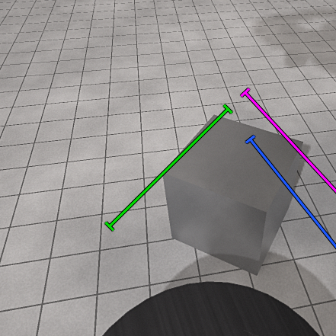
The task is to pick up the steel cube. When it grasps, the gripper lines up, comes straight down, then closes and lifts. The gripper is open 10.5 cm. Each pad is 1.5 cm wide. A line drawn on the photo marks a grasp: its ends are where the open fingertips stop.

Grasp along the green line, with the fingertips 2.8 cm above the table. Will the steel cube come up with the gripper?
No
